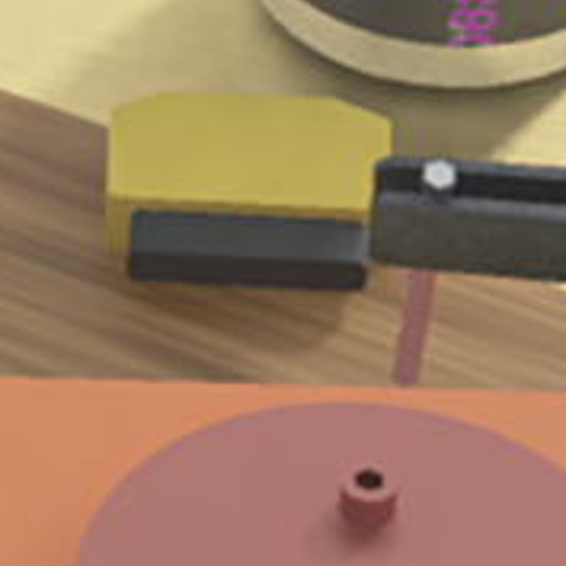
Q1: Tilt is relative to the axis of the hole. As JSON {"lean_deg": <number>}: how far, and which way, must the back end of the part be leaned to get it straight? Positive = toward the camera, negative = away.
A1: {"lean_deg": -17}
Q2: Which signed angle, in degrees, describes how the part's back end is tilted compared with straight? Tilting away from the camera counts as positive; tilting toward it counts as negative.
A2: -17°
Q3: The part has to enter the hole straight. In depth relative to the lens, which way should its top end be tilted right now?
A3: Away from the lens
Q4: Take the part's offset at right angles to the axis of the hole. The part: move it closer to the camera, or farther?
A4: Farther
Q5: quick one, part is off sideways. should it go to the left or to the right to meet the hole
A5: to the left
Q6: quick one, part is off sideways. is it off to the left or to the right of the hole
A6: to the right
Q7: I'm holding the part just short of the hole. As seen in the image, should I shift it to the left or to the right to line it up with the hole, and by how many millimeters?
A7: To the left, 3.1 mm
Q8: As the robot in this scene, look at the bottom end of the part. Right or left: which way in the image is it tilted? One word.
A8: left
